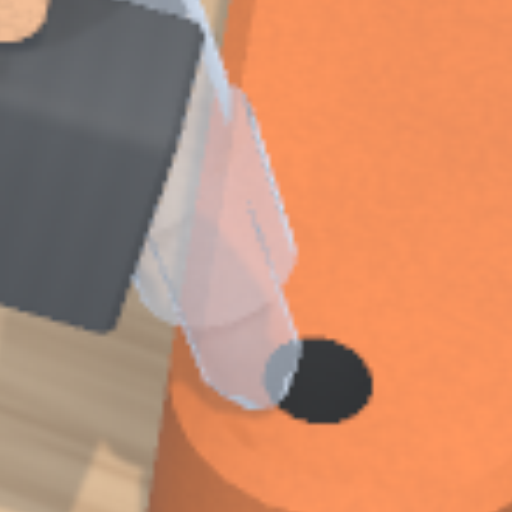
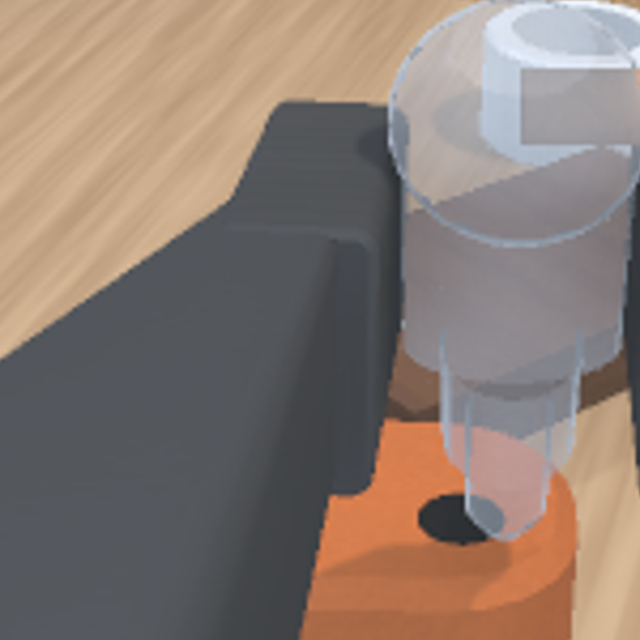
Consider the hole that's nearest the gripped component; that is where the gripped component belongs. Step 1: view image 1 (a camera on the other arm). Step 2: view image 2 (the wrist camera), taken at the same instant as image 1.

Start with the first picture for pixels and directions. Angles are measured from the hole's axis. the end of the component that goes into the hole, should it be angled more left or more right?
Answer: left

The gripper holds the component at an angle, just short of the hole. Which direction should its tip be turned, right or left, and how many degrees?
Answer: Left, 21 degrees

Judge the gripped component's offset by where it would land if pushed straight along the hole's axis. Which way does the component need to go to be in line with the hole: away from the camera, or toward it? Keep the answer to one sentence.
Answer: It needs to go away from the camera.

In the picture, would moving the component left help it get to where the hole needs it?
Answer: No
